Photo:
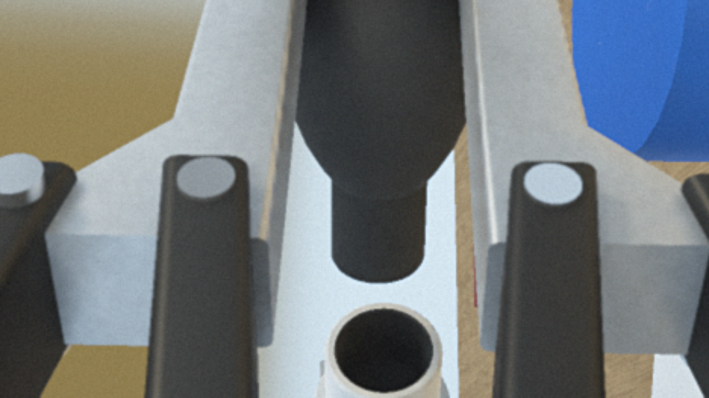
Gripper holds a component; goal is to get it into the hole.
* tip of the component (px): (377, 256)
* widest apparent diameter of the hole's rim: 94 px
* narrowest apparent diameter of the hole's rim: 80 px
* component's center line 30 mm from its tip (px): (382, 41)
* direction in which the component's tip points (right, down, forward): [-0.02, 0.91, 0.40]
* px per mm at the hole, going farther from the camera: 6.8
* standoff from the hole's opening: 12 mm
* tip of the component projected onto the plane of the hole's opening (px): (376, 312)
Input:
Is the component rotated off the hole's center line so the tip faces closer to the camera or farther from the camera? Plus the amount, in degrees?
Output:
closer, 15°
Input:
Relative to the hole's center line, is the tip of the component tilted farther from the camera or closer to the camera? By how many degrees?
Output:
closer, 15°
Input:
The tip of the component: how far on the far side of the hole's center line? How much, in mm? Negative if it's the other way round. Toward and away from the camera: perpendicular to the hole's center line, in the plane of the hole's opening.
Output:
+6
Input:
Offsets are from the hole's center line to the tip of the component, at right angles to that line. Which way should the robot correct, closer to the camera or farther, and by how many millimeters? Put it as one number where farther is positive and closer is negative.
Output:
-6 mm
